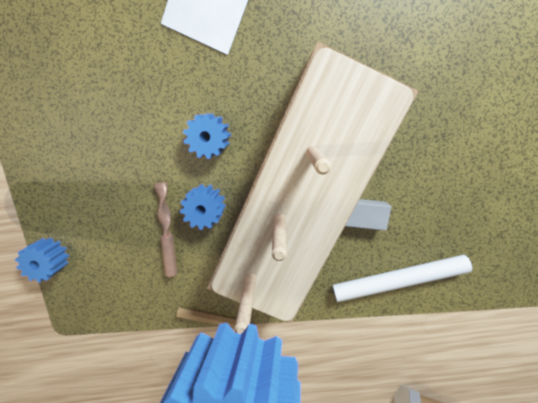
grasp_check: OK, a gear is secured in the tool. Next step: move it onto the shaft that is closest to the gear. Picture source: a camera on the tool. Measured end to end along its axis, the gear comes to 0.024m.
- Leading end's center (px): (240, 375)
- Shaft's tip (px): (279, 255)
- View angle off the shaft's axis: 24.8 deg
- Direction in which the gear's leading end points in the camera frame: [0.10, -0.24, 0.97]
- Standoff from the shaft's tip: 84.7 mm
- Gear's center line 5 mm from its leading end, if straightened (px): (238, 388)
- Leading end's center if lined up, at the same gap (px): (277, 372)
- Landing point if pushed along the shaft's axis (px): (258, 257)

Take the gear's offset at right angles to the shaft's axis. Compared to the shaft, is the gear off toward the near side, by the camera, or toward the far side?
Toward the far side, 2.3 mm.

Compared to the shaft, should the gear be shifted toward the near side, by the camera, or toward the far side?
Toward the near side, 2.3 mm.

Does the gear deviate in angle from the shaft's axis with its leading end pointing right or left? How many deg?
Right, 3.8 deg
